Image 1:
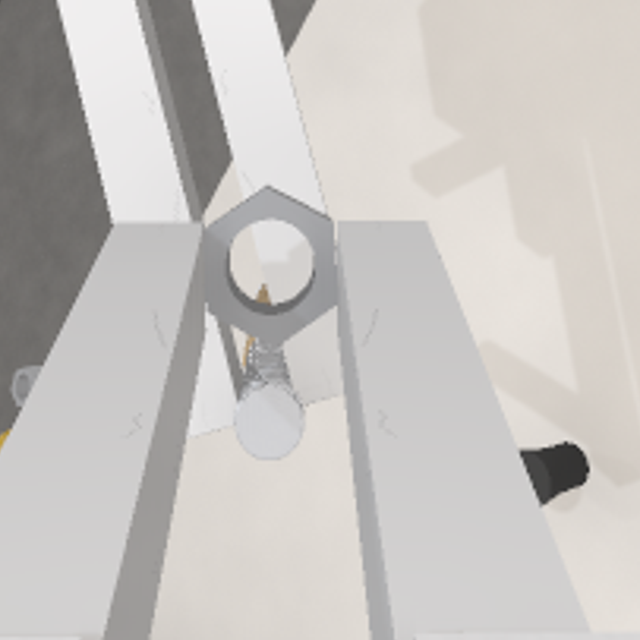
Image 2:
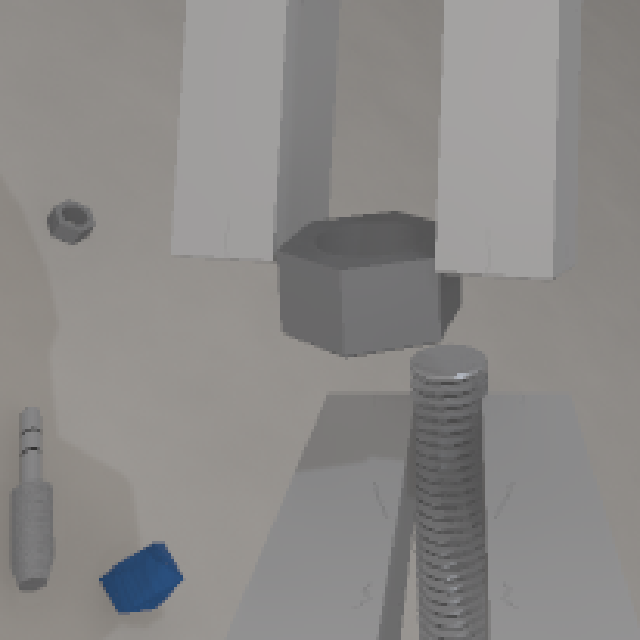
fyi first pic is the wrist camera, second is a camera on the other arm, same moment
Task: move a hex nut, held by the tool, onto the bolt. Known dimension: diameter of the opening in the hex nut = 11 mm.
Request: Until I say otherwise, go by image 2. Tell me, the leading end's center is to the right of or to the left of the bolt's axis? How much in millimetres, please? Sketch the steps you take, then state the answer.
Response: Leading end at (373,320), bolt at (448,359)
Gap along the axis ≈ 14.5 mm
Pushed straight on, it lands at (379,455)
Its miss has a component of 71.4 px to the left
Scale that way ≈ 8.86 px/mm
Offset = 71.4 / 8.86 = 8.1 mm
Final answer: Left, 8.1 mm

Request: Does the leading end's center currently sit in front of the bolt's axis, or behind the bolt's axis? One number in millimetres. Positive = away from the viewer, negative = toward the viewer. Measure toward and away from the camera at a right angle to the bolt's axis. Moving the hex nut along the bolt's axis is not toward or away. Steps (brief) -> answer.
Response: Image 2: leading end at (373,320), bolt at (448,359)
Image 1: leading end at (271,258), bolt at (269,423)
Let g be the gap along the axis, d the offset away from image 2's camera, and s the offset to the right in image 2
s ≈ -8.1 mm
In image 2 it looks 4.1 mm out along the axis: 0.91 g + 0.42 d + 0.01 s = 4.1
In image 1 it looks -18.8 mm out along the axis: 0.24 g + 0.89 d + 0.39 s = -18.8
Solving: g = 14.5 mm, d = -21.5 mm
Final answer: -21.5
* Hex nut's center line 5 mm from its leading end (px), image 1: (271,263)
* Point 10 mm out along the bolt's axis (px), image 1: (267,444)
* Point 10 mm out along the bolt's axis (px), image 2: (445,281)
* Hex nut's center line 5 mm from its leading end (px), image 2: (371,272)
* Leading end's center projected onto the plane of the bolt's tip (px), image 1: (273,246)

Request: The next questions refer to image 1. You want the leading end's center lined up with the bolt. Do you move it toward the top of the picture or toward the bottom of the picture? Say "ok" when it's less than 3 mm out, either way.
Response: Down

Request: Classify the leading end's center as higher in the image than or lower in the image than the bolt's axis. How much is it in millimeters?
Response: Higher, 23.1 mm
